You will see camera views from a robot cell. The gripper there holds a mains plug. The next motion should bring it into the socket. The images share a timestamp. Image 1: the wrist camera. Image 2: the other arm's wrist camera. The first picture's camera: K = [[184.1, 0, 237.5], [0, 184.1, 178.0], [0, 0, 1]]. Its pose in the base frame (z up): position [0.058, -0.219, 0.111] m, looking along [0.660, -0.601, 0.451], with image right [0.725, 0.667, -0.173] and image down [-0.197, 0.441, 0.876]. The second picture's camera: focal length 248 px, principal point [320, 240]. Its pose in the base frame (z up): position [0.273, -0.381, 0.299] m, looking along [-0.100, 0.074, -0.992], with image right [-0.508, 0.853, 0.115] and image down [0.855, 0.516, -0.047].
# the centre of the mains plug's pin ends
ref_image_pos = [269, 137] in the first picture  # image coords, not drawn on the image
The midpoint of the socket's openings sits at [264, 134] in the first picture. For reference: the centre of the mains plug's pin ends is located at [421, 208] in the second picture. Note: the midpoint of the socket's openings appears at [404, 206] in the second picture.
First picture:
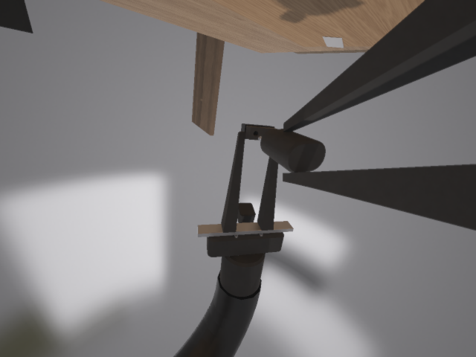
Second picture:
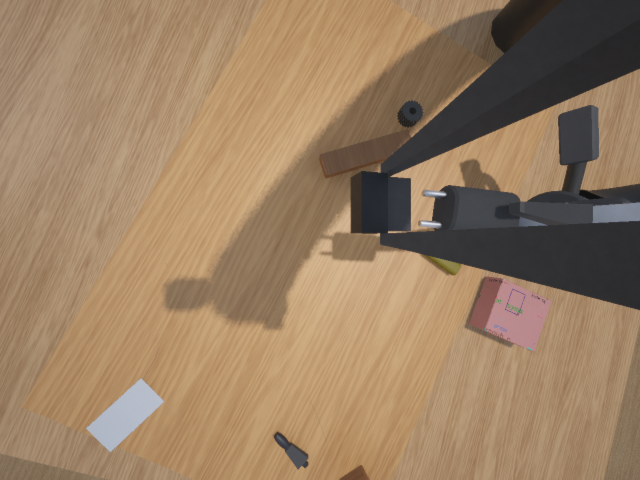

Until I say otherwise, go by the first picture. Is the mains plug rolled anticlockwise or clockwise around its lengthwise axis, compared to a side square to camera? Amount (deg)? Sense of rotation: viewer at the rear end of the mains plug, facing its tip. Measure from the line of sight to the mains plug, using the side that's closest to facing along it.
28 degrees anticlockwise

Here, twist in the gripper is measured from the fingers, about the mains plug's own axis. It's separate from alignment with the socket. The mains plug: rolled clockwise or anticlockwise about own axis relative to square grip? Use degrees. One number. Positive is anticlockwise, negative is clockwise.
+8

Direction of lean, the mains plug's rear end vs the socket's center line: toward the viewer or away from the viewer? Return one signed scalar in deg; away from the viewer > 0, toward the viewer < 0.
+5

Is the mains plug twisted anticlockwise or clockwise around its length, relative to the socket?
Anticlockwise

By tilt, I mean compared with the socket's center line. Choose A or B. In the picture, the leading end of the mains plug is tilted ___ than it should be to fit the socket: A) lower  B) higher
B

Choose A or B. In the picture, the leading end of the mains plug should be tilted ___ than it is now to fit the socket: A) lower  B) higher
A

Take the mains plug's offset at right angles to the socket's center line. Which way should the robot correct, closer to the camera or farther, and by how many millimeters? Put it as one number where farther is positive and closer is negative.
-1.6 mm

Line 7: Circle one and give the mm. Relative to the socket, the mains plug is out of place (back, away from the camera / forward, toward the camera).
Back, away from the camera, 1.6 mm

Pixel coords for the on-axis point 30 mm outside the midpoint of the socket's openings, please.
[276, 138]

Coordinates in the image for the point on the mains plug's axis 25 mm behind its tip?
[281, 144]

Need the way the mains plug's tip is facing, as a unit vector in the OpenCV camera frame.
[-0.27, -0.42, 0.87]

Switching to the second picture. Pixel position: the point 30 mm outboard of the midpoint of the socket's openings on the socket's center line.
[444, 207]

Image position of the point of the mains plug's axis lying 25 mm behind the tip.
[456, 211]

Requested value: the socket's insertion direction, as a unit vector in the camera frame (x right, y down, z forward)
[-0.96, 0.00, -0.27]

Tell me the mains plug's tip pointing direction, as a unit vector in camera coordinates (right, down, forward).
[-0.98, -0.07, -0.19]

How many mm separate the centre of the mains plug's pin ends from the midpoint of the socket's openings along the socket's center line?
10.6 mm

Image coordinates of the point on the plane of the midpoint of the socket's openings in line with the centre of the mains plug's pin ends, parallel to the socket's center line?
[406, 207]

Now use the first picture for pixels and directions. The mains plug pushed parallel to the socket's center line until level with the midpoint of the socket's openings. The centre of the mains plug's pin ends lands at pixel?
[265, 136]

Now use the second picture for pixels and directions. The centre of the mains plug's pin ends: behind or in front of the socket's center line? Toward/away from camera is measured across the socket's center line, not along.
In front

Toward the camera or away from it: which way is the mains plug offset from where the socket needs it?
Toward

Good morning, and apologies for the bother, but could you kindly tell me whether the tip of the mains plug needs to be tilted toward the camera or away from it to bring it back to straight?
Toward
